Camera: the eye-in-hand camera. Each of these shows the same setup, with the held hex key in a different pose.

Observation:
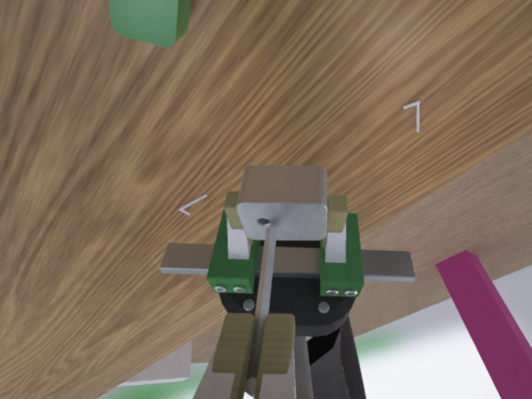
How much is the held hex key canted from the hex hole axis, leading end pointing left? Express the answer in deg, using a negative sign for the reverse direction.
0.0
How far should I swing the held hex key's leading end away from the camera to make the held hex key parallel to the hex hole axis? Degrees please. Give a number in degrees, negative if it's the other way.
0.0
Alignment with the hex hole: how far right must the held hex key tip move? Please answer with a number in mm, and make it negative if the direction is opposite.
-3.0
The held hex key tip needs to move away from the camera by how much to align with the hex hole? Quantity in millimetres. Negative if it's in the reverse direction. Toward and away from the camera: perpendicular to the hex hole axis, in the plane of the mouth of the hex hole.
-1.5

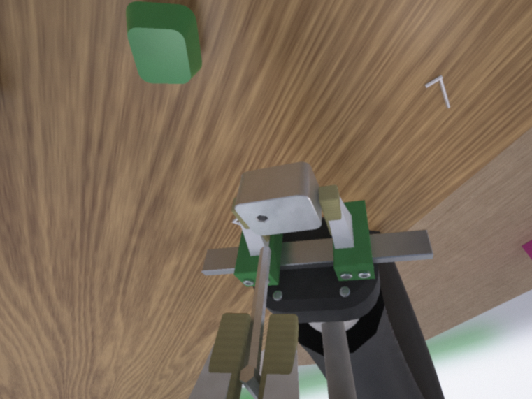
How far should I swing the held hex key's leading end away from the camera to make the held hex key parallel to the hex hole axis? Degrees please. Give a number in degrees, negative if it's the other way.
-22.5
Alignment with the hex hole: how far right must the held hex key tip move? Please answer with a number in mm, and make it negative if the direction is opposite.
-2.8
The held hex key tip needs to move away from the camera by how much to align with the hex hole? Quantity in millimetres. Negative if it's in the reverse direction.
-0.6

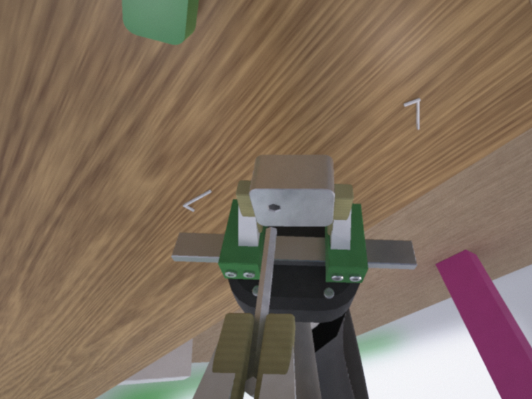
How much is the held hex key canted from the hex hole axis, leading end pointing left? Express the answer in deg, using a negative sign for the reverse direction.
0.0
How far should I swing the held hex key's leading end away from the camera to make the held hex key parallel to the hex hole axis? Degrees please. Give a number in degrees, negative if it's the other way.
0.0
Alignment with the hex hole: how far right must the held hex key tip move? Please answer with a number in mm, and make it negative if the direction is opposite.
0.0
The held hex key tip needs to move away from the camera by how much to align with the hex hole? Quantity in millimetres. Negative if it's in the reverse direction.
0.0

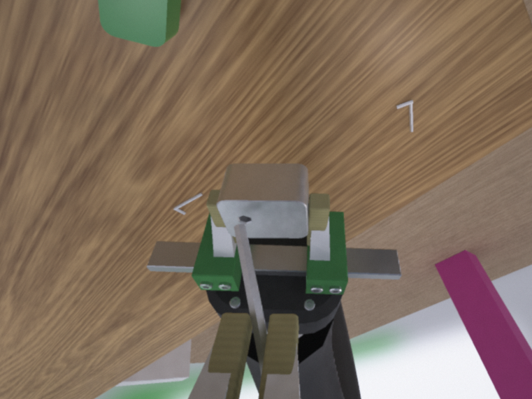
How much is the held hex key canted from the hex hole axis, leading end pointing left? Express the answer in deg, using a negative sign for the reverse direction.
20.2
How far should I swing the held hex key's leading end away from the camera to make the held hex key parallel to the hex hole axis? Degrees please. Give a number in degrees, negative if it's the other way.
6.3
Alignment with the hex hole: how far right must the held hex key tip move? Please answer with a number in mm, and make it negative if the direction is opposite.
1.3
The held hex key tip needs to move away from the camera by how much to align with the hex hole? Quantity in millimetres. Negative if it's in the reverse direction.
3.5

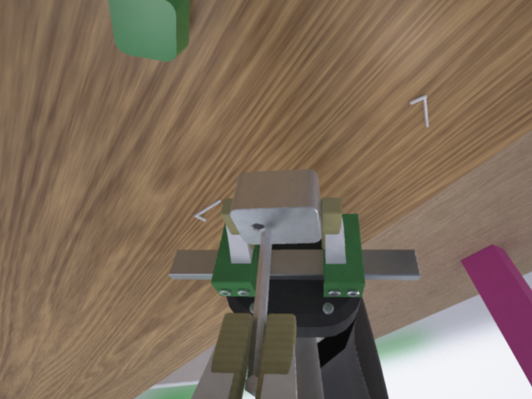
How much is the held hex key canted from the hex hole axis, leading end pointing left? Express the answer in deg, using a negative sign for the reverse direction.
2.0
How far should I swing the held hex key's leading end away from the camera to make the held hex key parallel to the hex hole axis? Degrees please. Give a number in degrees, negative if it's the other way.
-5.4
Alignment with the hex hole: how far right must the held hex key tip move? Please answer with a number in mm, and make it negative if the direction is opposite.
-3.3
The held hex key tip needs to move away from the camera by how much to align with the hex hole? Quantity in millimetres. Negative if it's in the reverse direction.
-0.5

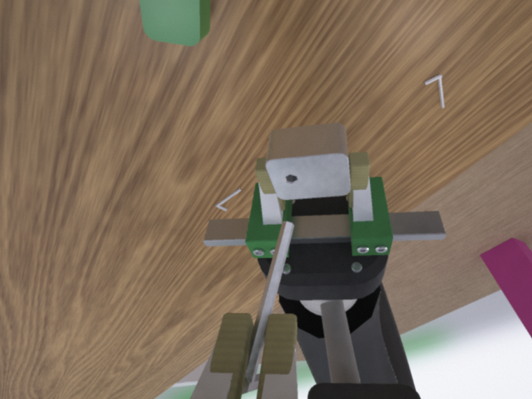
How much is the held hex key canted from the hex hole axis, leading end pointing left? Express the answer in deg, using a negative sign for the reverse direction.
-10.2
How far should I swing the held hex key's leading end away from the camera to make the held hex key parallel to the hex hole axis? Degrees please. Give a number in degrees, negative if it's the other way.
14.9
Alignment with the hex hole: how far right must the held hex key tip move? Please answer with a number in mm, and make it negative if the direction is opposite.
-0.2
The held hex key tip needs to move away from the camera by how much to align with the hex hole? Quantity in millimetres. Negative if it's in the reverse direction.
2.2

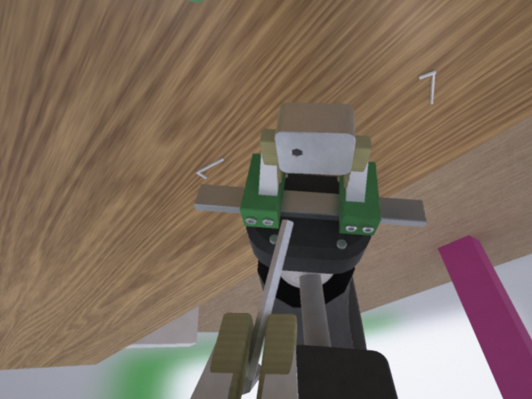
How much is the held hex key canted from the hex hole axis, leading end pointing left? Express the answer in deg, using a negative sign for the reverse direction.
-7.7
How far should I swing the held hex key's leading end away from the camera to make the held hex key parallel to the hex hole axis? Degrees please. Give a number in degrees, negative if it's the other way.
15.7
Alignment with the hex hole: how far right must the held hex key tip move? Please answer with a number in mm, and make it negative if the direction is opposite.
0.3
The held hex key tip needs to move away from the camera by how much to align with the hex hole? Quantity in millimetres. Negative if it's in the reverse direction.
2.4

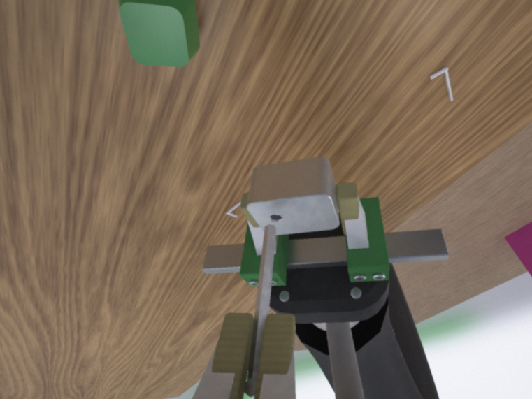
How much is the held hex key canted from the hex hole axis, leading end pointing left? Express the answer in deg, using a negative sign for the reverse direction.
-0.1
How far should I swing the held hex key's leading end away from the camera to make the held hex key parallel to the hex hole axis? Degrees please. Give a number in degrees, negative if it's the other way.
2.1
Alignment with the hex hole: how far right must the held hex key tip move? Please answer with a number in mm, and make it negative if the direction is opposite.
1.4
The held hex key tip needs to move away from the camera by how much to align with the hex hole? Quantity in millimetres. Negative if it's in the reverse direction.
3.5
